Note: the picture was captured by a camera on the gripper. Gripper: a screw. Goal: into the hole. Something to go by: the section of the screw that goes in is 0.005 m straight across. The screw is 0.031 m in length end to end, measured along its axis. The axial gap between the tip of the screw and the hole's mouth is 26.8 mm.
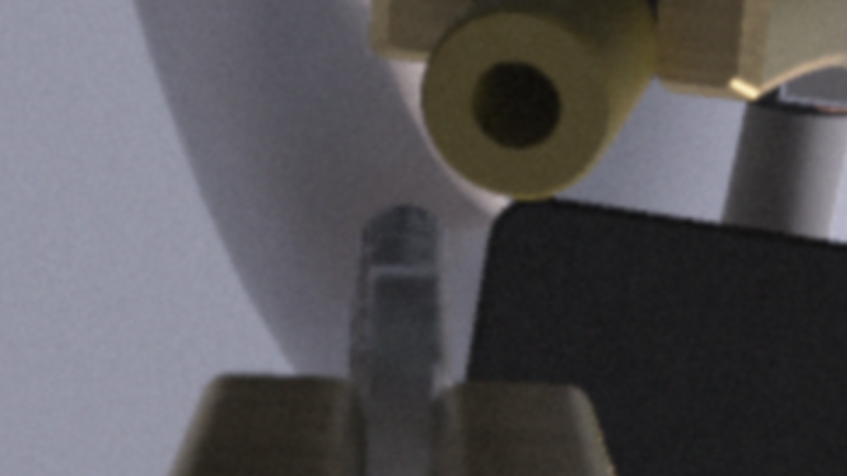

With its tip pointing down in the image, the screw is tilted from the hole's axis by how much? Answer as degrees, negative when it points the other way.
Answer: -1
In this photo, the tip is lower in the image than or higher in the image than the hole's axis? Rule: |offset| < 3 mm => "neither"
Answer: neither
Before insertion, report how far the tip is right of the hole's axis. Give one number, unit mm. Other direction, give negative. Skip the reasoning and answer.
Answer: 0.0
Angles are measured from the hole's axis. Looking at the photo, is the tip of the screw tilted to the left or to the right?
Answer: To the left.
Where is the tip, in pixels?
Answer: x=404, y=246
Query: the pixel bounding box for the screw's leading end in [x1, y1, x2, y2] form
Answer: [358, 203, 450, 288]
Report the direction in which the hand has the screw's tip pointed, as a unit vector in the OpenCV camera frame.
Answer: [-0.08, -0.36, 0.93]
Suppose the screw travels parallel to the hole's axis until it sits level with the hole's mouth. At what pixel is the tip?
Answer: x=515, y=105
